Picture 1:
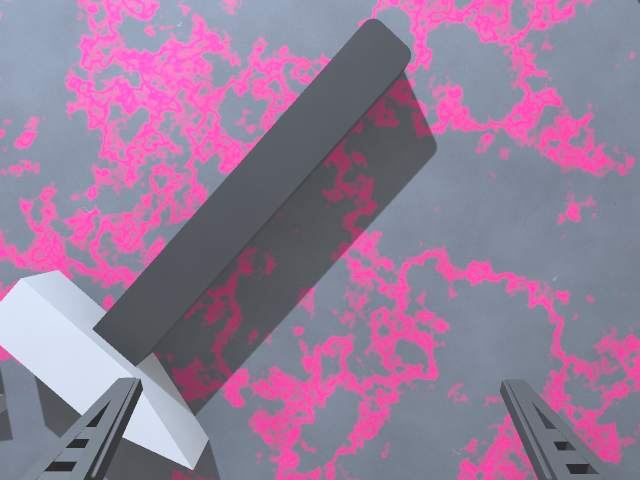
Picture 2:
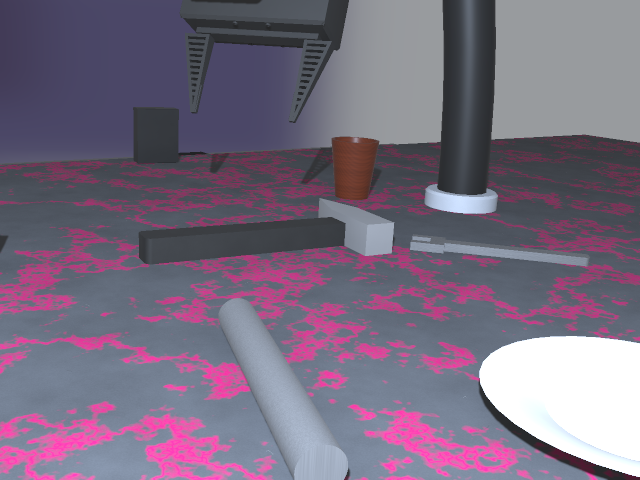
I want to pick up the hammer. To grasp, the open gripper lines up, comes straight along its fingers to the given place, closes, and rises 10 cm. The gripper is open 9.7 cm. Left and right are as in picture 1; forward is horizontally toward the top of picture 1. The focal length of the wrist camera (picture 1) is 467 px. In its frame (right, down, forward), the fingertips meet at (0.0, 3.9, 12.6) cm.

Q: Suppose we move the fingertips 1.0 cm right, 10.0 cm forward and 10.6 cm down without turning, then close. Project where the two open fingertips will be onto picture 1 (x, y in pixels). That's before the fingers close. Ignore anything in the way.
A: (241, 99) and (441, 99)

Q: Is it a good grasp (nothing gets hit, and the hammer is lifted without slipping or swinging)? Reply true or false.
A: false

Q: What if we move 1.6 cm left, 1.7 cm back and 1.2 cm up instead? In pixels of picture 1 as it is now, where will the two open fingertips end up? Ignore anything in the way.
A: (60, 465) and (450, 468)

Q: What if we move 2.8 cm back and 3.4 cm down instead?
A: (181, 424) and (460, 426)

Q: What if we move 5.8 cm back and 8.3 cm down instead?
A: (215, 441) and (427, 442)

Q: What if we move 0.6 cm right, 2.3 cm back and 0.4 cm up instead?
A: (160, 474) and (525, 476)

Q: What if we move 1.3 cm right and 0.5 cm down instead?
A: (193, 377) and (539, 378)

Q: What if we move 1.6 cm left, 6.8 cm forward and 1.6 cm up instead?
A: (36, 117) and (461, 118)
